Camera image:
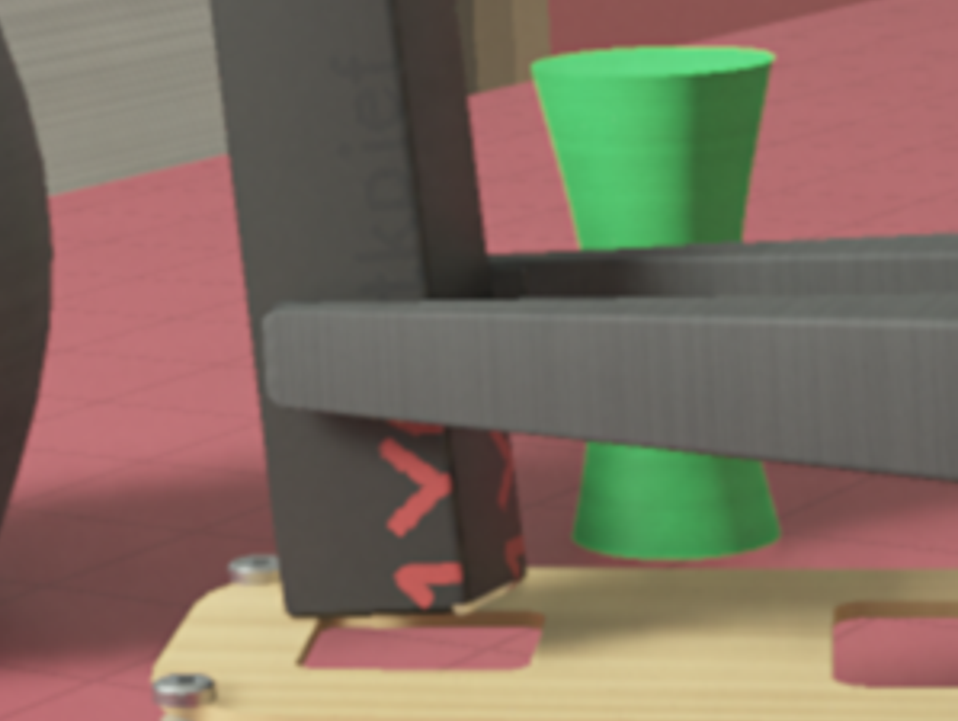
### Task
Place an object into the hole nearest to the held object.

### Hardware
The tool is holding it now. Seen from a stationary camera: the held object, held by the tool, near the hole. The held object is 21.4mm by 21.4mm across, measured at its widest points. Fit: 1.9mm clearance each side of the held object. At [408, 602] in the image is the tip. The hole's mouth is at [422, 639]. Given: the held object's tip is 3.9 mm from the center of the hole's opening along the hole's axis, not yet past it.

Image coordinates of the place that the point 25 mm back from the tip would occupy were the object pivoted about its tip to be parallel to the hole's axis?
[395, 376]
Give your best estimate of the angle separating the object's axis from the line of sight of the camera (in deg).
82
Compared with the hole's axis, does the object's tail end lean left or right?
left
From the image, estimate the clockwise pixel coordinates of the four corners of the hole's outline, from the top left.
[323, 609], [547, 610], [528, 671], [290, 669]
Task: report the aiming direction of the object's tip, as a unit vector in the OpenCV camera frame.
[0.12, 0.99, -0.05]
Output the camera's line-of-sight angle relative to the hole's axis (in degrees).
75
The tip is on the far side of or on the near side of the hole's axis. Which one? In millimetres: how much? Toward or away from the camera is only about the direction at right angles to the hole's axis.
1.1 mm to the far side
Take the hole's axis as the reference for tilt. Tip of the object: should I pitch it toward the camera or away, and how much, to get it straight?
Away, 6°
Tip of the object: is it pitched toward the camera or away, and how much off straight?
Toward, 6°
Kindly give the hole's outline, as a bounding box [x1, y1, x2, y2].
[290, 609, 547, 671]
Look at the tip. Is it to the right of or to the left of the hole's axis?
left
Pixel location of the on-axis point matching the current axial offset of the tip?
[420, 604]
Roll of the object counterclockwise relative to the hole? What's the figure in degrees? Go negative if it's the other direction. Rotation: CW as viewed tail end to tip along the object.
-12
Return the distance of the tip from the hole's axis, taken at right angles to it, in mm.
1.7
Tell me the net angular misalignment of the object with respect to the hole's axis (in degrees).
7
